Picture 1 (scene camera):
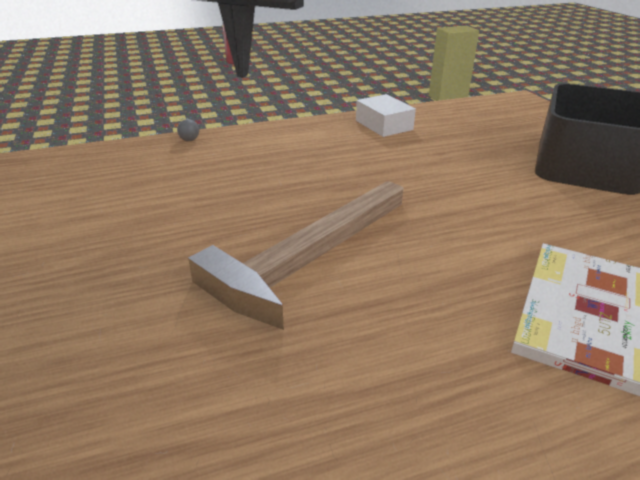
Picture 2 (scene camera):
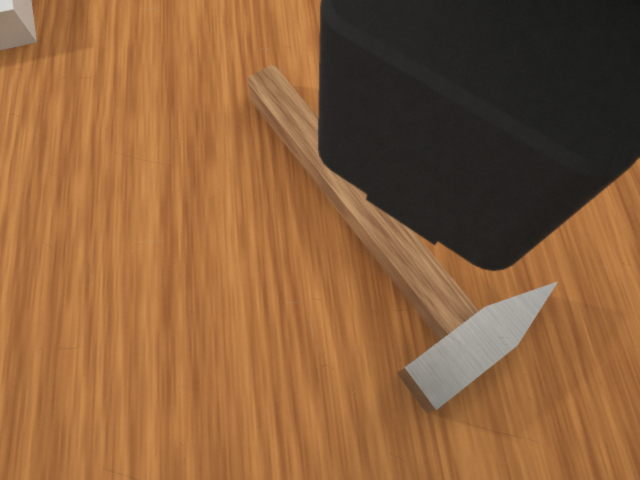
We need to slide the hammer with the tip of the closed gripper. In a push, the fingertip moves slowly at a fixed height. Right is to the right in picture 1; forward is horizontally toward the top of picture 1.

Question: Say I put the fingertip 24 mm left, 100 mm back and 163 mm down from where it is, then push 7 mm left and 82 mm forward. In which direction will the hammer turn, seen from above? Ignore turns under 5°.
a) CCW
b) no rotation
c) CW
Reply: c
